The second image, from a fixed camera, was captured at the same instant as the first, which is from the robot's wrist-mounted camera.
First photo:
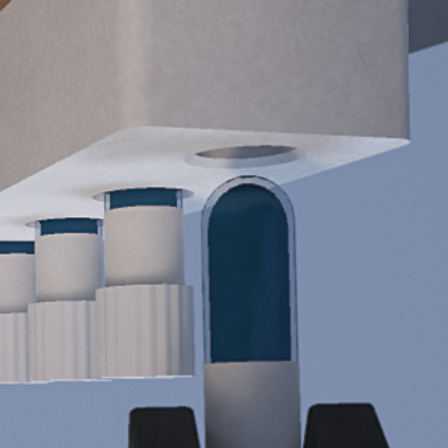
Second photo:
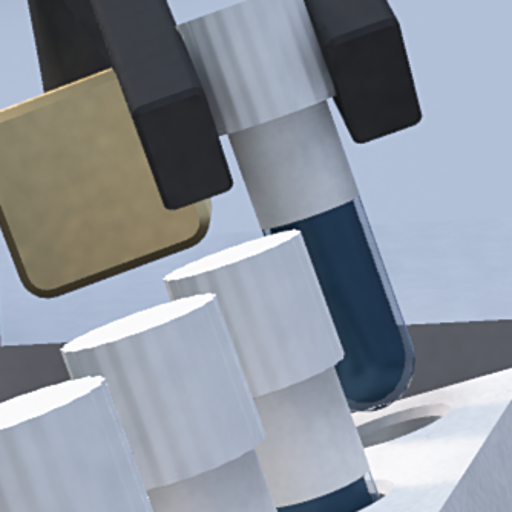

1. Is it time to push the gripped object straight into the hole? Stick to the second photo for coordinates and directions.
Yes. It's lined up and straight, so guide it straight in.
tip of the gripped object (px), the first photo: [246, 176]
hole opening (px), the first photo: [245, 157]
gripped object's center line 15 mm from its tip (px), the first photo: [249, 321]
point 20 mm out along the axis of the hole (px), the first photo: [248, 350]
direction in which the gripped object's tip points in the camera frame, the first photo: [-0.02, -1.00, 0.01]
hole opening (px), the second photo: [386, 428]
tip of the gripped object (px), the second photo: [379, 407]
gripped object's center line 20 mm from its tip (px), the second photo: [307, 204]
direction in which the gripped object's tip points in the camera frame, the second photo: [0.34, 0.94, 0.02]
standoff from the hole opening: 2.0 mm
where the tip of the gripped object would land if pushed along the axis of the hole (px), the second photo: [387, 428]
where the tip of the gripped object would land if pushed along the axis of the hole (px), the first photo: [246, 157]
